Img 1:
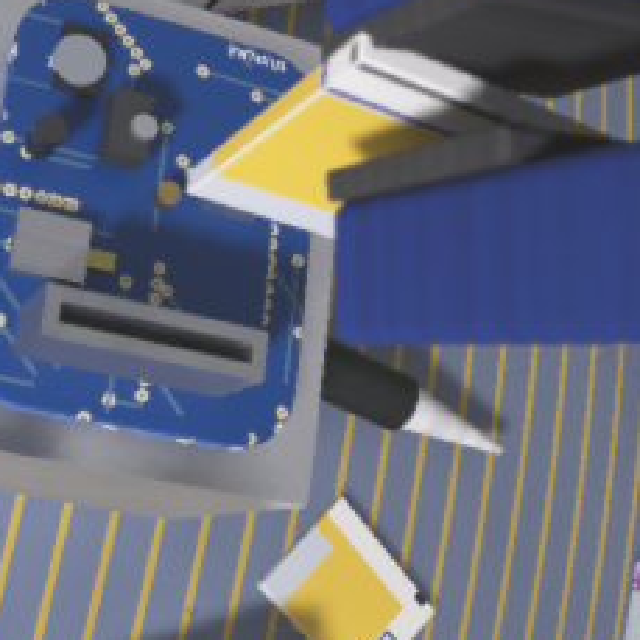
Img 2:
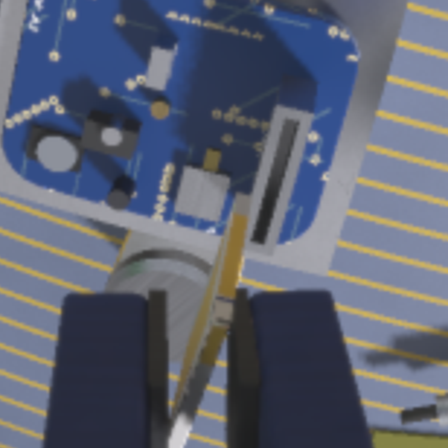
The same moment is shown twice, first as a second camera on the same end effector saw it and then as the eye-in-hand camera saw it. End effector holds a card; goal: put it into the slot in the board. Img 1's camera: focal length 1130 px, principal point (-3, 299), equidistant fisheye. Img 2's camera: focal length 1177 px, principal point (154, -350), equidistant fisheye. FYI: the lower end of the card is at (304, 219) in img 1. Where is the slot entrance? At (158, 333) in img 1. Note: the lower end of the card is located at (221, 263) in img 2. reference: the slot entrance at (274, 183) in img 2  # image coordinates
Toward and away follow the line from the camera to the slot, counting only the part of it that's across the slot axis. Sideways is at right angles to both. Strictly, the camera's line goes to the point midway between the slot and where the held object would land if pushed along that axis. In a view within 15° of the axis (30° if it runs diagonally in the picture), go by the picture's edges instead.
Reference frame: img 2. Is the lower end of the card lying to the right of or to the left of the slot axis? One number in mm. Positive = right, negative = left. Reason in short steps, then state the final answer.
Leading end at (221, 263), slot at (274, 183)
Gap along the axis ≈ 31.8 mm
Pushed straight in, it lands at (245, 165)
Its miss has a component of 31.9 px left
Scale that way ≈ 6.1 px/mm
Offset = 31.9 / 6.1 = 5.2 mm
=> -5.2

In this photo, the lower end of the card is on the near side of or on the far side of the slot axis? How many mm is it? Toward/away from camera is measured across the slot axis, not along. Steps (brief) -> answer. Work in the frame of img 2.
Img 2: leading end at (221, 263), slot at (274, 183)
Img 1: leading end at (304, 219), slot at (158, 333)
Let g be the gap along the axis, d the offset away from img 2's camera, and s the offset to the right in img 2
s ≈ -5.2 mm
In img 2 it looks 12.6 mm out along the axis: 0.46 g + 0.89 d + 0.03 s = 12.6
In img 1 it looks 17.1 mm out along the axis: 0.4 g - 0.75 d - 0.53 s = 17.1
Solving: g = 31.9 mm, d = -2.1 mm
=> Near side, 2.1 mm

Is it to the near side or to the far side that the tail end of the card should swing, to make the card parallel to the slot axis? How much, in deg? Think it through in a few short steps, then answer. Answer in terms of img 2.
If it were straight, the card would be seen about 32° from end-on
It's seen about 32° from end-on
Its tail end leans 32 - 32 = 0°
=> 0°

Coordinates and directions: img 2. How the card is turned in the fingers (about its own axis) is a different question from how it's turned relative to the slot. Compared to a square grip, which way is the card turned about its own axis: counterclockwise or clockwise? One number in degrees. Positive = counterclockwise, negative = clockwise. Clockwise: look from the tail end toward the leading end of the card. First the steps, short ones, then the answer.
Across its leading end, its midline runs from (213, 261) to (228, 265)
Square in the fingers, that would run from (213, 262) to (228, 263)
So it's rolled about 14° clockwise
=> -14
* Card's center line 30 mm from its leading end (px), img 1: (491, 112)
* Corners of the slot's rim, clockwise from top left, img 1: (61, 301), (253, 343), (251, 364), (58, 322)
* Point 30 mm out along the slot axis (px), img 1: (271, 273)
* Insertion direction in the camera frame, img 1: [-0.22, 0.21, 0.95]
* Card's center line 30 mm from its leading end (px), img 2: (194, 390)
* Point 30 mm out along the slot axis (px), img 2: (256, 276)
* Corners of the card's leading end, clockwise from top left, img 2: (237, 191), (252, 195), (205, 329), (191, 325)
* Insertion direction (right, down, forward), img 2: [0.18, -0.03, 0.98]
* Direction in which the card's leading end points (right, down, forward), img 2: [0.15, -0.04, 0.99]
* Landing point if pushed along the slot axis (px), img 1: (180, 293)

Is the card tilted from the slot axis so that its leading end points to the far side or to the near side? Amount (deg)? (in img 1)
Far side, 1°

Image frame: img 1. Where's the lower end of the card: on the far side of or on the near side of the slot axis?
Far side

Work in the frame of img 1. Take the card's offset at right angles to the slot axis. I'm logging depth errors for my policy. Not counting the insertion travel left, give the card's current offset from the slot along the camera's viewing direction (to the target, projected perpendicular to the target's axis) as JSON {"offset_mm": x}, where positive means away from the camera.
{"offset_mm": 4.9}

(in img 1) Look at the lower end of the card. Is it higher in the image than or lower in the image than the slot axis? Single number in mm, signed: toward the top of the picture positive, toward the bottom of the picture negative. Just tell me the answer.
2.8
